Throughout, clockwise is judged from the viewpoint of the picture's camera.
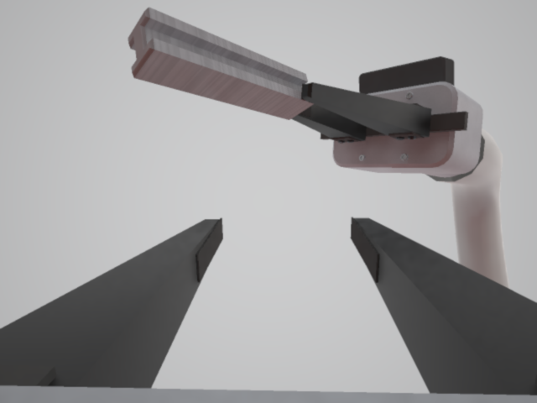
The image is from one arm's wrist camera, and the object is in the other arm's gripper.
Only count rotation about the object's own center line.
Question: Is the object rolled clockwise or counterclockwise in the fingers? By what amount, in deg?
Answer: Counterclockwise, 22°
